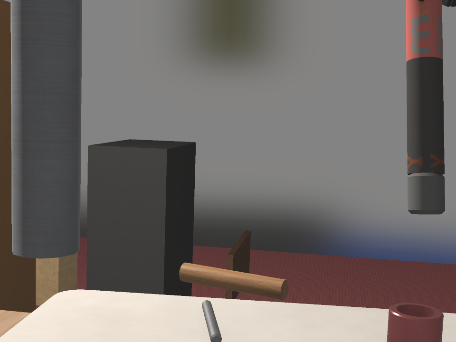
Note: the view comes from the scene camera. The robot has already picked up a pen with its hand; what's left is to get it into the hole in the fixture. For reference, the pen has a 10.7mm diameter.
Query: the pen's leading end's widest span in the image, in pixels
30 px

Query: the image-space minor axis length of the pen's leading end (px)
1 px

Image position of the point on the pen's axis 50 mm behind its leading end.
[424, 50]

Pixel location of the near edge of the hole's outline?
[415, 316]

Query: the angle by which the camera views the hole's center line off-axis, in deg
73 deg

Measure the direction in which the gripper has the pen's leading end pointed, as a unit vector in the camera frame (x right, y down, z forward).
[-0.02, 0.99, -0.10]

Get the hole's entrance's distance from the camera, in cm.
20.5 cm

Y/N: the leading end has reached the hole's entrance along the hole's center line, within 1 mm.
no

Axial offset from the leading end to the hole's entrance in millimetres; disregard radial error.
30.0 mm

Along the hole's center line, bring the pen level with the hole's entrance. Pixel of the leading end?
[419, 311]

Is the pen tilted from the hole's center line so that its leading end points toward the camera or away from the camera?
toward

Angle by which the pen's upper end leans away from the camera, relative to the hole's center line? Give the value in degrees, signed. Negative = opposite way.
11

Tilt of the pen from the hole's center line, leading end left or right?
right
